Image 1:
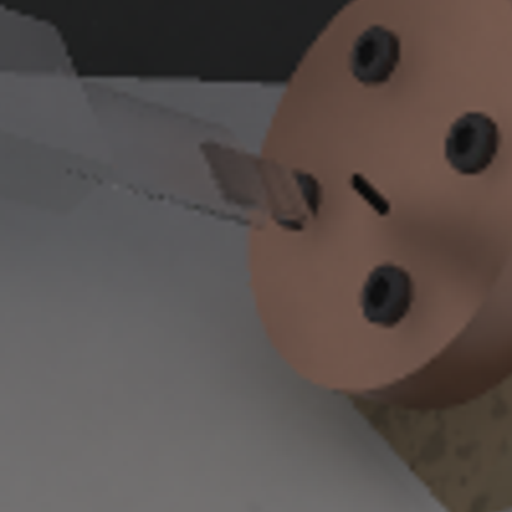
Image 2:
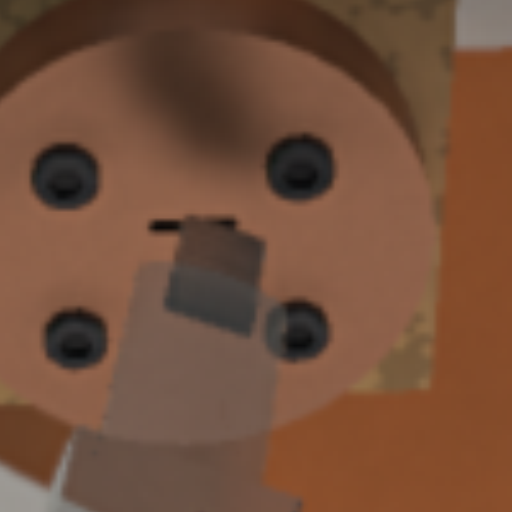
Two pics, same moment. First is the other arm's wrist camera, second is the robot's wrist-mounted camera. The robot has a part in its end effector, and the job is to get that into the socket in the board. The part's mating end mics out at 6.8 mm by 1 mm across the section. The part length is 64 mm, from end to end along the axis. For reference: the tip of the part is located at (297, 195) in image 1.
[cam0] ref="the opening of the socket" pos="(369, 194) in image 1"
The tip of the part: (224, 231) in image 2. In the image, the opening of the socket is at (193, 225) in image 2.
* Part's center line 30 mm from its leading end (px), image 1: (48, 115)
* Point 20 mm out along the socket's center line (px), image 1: (190, 134)
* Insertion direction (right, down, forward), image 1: [0.74, 0.26, 0.62]
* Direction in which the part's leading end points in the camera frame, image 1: [0.63, 0.23, 0.74]
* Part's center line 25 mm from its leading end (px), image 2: (182, 455)
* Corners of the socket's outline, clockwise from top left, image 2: (149, 220), (237, 217), (237, 230), (149, 234)
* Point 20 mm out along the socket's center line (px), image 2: (203, 384)
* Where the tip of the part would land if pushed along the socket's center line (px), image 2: (221, 192)
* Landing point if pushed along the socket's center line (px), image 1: (342, 210)
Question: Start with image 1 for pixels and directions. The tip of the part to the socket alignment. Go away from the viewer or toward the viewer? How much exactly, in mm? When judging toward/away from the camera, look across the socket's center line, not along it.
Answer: Toward, 3 mm
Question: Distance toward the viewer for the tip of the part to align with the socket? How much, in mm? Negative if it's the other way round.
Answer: +3
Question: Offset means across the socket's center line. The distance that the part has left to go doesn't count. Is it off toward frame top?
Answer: No
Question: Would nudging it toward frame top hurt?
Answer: No
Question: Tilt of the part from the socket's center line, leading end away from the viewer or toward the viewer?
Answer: Away
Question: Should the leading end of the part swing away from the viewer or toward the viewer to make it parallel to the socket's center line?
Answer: Toward
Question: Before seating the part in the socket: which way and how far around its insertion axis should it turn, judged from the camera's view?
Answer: counterclockwise 19.5°
